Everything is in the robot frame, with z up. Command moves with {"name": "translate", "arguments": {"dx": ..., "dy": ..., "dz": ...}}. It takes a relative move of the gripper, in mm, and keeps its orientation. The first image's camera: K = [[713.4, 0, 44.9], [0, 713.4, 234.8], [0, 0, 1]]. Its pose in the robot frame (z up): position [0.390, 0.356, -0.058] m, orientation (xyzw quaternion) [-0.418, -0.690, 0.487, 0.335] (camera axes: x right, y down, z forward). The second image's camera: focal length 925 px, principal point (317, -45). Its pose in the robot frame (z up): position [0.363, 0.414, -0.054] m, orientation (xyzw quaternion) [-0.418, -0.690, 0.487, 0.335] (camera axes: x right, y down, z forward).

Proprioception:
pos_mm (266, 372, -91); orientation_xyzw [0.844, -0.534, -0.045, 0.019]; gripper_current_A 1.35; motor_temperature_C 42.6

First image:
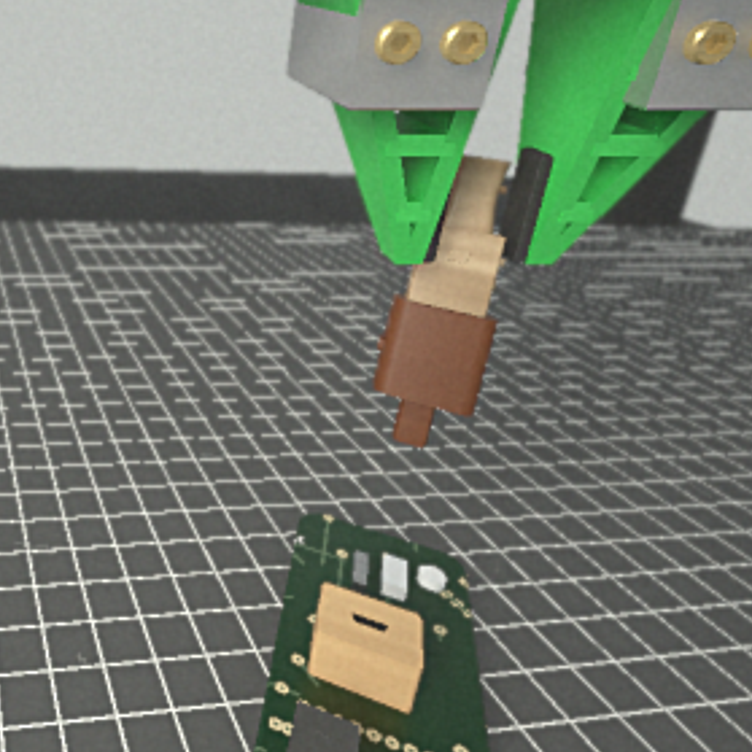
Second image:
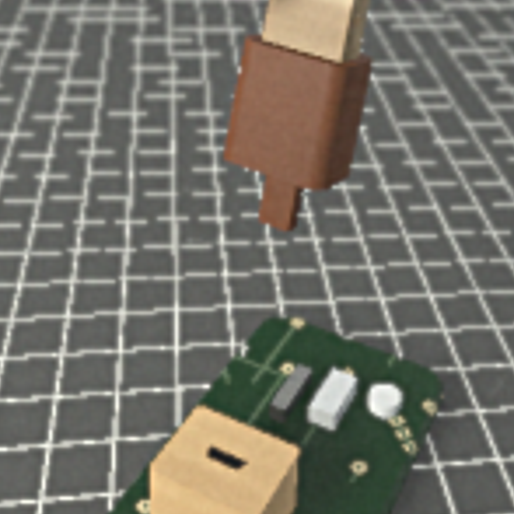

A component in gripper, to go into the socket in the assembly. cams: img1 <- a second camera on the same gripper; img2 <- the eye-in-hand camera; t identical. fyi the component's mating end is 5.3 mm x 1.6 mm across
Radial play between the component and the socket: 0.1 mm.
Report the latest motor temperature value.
42.6 C

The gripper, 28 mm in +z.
{"name": "translate", "arguments": {"dx": 0, "dy": 0, "dz": 28}}
